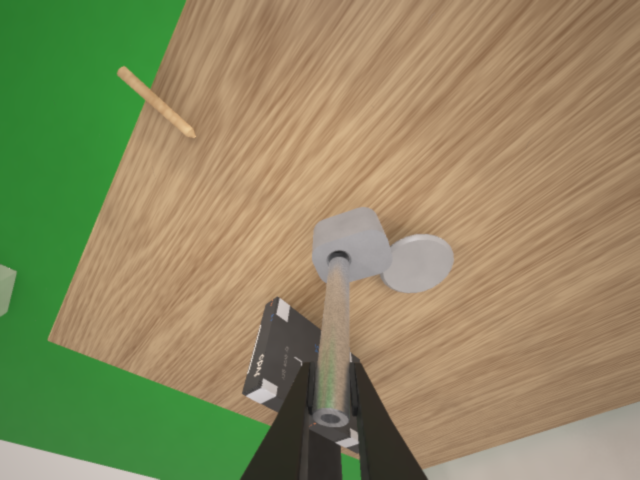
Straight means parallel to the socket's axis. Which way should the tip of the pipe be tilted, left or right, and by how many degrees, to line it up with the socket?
Left, 5 degrees
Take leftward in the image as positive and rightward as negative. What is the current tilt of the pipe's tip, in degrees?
-5°
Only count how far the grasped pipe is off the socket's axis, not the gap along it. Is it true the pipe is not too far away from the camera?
No
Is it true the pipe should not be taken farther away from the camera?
Yes
